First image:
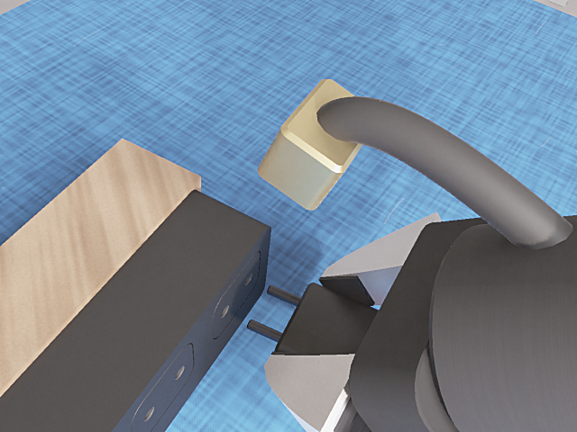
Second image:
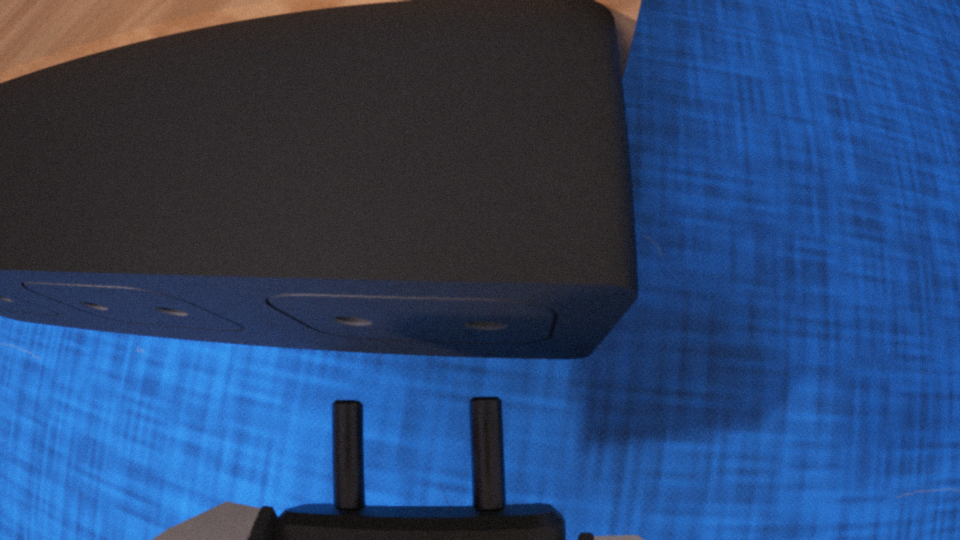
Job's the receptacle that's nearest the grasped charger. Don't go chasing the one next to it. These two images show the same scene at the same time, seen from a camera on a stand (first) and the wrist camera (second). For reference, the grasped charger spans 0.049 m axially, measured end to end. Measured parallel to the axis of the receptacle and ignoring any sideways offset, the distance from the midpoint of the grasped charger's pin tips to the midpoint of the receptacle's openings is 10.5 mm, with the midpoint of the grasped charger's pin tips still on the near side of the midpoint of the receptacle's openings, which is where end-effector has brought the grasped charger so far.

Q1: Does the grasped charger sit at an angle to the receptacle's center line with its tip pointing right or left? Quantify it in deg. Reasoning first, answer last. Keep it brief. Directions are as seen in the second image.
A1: Tip at (414, 399)
10 mm back along its center line: (416, 473)
If it were straight, that would be at (410, 473)
The difference has a component of 5.8 px right
At about 7.53 px/mm, that's 5.8 / 7.53 = 0.8 mm
Its rear end leans asin(0.8 / 10) = 5° that way, so its tip points left
Answer: left, 5°
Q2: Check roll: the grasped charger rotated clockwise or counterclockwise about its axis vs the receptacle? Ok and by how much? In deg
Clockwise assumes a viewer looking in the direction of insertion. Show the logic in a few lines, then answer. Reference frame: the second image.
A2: Across its tip, its midline runs from (333, 400) to (500, 396)
Matched to the receptacle, that would run from (333, 400) to (500, 396)
So it's rolled about 0°
Answer: 0°
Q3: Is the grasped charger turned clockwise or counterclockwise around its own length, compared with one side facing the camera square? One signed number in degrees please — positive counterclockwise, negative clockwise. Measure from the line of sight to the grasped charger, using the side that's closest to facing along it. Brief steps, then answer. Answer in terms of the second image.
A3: Across its tip, its midline runs from (333, 400) to (500, 396)
Square to the camera, that would run from (329, 399) to (499, 397)
So it's rolled about 11° counterclockwise
Answer: 11
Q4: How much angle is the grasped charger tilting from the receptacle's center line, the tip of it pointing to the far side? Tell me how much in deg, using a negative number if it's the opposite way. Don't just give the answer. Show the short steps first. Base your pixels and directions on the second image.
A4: Tip at (414, 399)
10 mm back along its center line: (416, 473)
If it were straight, that would be at (410, 473)
The difference has a component of 0.1 px to the near side
At about 0.64 px/mm, that's 0.1 / 0.64 = 0.2 mm
Its rear end leans asin(0.2 / 10) = 1° that way, so its tip points to the far side
Answer: 1
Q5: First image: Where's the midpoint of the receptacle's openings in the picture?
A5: (237, 295)
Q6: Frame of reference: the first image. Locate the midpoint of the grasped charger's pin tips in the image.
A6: (258, 305)
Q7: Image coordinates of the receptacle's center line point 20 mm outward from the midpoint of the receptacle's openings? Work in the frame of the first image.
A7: (278, 316)
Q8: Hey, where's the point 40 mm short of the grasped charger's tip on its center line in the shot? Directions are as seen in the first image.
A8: (347, 344)
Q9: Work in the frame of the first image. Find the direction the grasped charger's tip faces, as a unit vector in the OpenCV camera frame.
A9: [-0.91, -0.37, 0.20]
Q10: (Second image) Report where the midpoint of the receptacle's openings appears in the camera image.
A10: (417, 323)
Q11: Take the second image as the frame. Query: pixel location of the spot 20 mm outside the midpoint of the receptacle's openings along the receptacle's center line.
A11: (408, 469)
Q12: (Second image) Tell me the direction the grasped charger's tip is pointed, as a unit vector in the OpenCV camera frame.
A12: [-0.04, -0.95, 0.31]
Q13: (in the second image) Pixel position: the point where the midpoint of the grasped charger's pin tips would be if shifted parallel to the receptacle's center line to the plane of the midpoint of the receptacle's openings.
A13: (419, 324)
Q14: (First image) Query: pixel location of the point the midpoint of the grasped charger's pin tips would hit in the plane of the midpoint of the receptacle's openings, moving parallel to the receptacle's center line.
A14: (237, 294)
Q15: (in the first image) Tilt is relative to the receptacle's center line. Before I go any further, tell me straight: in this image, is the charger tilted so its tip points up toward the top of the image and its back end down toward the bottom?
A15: No
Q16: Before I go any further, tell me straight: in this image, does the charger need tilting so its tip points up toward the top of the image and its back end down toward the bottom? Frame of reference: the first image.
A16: Yes
